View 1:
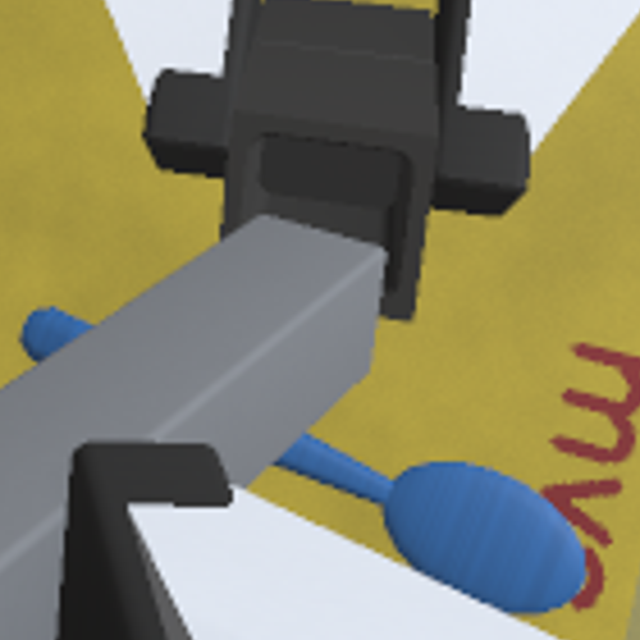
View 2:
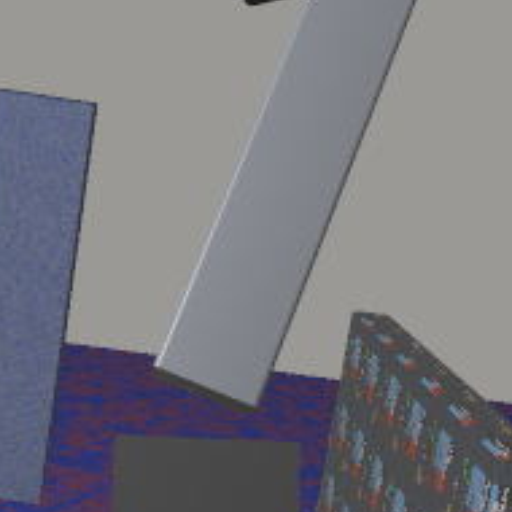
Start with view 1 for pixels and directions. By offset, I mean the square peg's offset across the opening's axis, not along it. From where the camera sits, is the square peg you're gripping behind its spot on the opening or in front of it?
Behind

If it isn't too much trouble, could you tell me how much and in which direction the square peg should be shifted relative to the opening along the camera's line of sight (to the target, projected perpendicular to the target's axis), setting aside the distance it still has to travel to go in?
5 mm toward the camera

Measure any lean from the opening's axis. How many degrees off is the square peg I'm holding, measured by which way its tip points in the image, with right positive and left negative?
20°

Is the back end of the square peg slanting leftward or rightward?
It slants leftward.
